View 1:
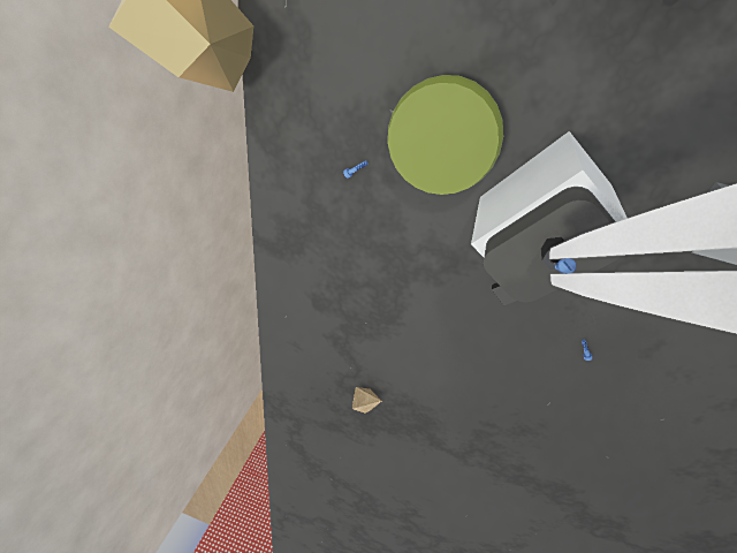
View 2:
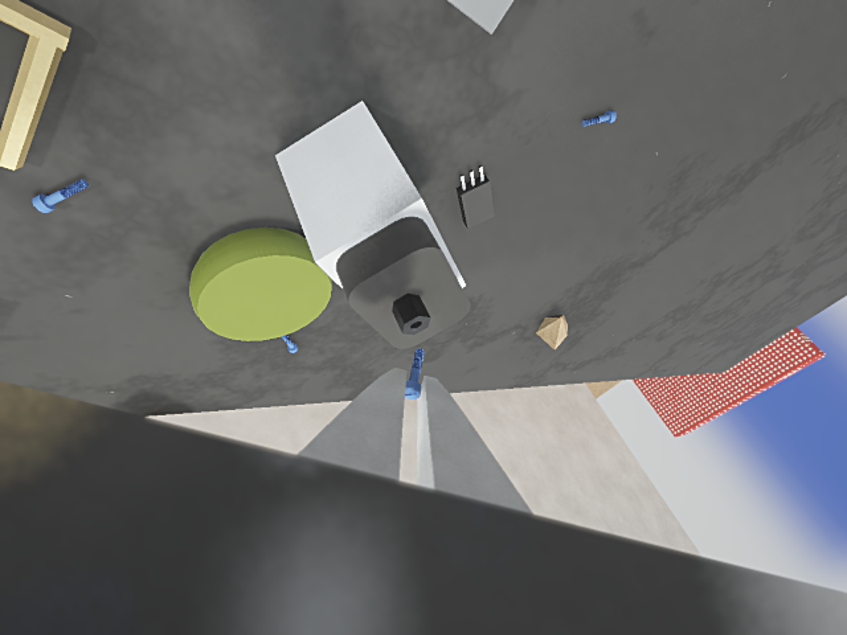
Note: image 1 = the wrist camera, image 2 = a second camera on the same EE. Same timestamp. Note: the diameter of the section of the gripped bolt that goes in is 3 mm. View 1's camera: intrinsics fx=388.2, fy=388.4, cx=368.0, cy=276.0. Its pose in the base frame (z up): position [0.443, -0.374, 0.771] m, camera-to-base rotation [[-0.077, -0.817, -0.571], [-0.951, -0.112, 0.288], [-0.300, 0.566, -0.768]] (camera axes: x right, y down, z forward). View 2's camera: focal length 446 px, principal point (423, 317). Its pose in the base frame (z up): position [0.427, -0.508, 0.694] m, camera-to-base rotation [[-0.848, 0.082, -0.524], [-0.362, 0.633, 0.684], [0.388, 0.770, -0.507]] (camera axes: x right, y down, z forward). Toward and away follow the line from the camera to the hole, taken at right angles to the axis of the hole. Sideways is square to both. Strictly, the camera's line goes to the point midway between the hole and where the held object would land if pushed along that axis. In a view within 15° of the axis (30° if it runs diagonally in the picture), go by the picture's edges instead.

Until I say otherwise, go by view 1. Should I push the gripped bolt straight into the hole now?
Not yet. Swing the gripped bolt's rear end 9° to the left and 33° further from the camera, pivoting on its tip. Move the gripped bolt 1 mm to the left and 3 mm further from the camera. Then slide it straight in.
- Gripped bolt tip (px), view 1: (558, 266)
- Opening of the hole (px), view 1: (556, 259)
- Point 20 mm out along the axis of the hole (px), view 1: (560, 287)
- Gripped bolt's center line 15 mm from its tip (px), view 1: (566, 266)
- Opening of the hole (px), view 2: (416, 325)
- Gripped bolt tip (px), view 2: (419, 351)
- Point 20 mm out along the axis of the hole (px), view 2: (440, 375)
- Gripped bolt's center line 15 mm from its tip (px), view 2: (412, 388)
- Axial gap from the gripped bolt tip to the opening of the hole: 10 mm
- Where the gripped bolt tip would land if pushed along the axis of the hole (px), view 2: (408, 327)
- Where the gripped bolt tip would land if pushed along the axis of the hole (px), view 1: (556, 253)
